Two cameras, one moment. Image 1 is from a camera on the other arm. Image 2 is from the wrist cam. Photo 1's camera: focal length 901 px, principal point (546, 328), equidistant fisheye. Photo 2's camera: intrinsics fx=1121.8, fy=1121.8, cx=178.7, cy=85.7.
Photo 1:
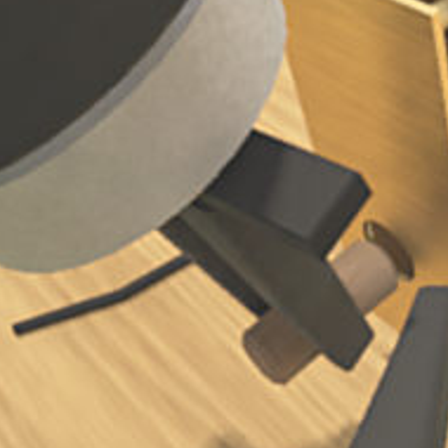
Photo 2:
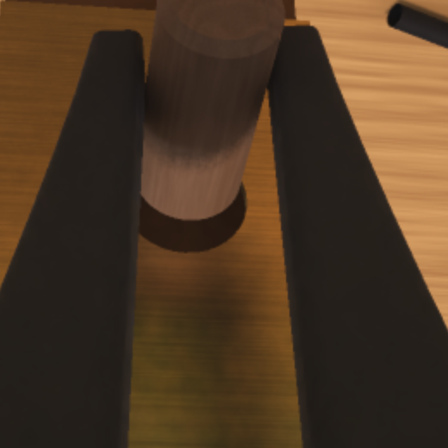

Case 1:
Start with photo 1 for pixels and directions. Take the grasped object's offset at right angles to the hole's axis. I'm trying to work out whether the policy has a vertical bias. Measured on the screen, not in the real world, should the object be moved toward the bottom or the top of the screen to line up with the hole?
Top
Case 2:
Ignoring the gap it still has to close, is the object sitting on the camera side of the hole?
No
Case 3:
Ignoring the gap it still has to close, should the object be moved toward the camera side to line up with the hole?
Yes
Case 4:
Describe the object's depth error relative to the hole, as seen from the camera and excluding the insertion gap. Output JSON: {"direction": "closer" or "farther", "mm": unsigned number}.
{"direction": "farther", "mm": 0.8}
